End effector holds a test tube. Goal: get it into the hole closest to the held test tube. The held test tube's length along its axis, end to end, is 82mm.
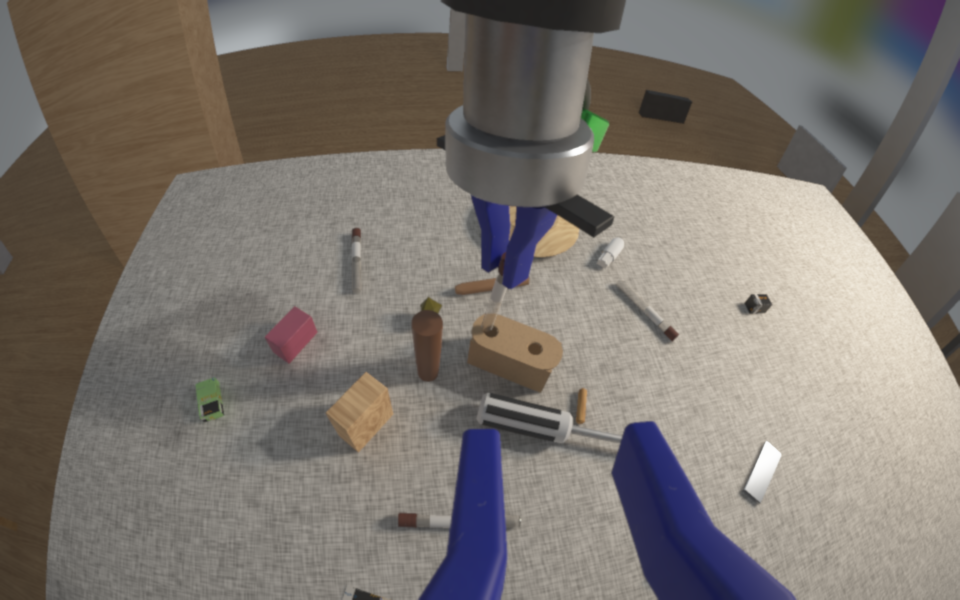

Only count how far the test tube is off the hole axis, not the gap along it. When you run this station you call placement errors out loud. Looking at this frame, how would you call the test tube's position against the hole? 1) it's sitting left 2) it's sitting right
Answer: 1

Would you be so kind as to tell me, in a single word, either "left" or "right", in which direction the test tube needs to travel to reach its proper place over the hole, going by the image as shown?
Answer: right

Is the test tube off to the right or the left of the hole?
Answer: It's off to the left.

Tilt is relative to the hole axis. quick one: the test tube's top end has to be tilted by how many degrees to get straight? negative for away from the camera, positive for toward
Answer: -4°

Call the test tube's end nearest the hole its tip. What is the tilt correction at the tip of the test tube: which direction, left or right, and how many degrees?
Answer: Right, 4°

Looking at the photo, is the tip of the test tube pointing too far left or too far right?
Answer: It's pointing too far left.

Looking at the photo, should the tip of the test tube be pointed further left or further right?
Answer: It should be pointed further right.
